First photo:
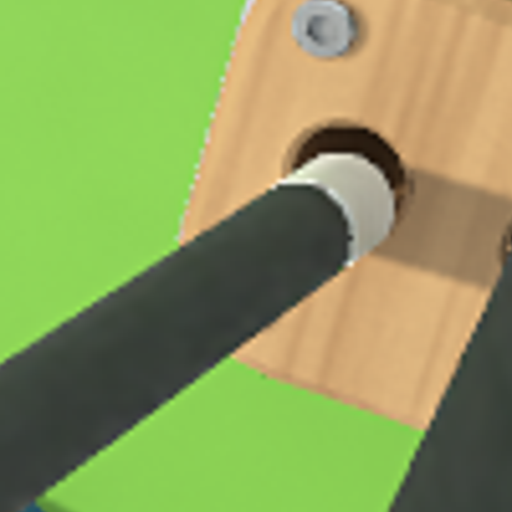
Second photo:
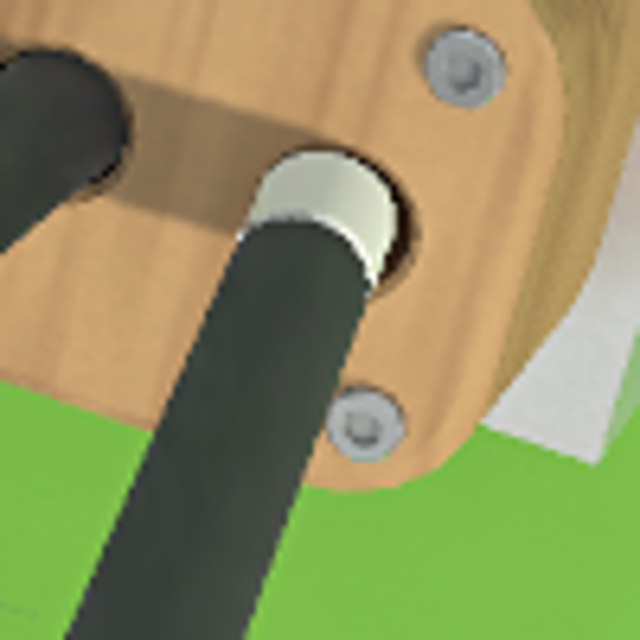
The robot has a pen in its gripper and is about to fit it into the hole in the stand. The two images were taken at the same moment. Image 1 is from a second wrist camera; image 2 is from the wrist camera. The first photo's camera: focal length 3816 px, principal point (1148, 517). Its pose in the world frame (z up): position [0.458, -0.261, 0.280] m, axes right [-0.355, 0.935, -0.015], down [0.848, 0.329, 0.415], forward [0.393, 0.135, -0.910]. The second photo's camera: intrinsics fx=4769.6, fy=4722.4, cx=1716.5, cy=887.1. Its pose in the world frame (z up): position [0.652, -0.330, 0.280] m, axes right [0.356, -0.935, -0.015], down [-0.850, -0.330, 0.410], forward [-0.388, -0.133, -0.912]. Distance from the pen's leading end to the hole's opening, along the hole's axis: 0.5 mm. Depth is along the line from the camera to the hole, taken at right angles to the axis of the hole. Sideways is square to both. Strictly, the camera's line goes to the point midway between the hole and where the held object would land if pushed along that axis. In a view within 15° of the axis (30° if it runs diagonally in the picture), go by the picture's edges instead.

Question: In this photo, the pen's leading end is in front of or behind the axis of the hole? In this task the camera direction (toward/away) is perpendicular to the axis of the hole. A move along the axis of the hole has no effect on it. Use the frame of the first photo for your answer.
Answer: Behind

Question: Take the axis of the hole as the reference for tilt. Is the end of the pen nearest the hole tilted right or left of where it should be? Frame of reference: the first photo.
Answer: right

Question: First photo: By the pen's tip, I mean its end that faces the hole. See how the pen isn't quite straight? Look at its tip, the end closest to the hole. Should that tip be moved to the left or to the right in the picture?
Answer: Left

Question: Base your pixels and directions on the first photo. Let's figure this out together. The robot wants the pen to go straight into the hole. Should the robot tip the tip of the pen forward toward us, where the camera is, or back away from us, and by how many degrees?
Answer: Forward toward us, 2 degrees.

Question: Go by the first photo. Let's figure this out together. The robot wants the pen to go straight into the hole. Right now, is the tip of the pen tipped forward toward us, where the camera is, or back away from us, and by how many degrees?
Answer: Back away from us, 2 degrees.

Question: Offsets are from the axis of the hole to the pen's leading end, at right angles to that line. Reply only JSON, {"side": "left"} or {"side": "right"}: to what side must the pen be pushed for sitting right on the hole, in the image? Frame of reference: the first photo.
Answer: {"side": "left"}

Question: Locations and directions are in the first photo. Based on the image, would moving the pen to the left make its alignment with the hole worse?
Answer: No
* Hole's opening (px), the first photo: (347, 181)
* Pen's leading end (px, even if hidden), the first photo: (348, 200)
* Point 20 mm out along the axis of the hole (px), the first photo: (281, 288)
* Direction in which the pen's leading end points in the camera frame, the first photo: [0.12, -0.30, 0.94]
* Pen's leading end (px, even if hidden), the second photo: (329, 206)
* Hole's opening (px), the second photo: (336, 224)
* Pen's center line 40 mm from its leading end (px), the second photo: (193, 545)
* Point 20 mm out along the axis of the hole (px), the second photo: (222, 338)
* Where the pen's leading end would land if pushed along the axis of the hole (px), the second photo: (331, 203)
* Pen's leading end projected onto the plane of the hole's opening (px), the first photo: (350, 197)

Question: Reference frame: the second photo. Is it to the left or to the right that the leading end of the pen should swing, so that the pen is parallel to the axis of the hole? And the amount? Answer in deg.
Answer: Right, 6°

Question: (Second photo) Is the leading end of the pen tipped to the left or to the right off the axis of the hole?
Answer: Left
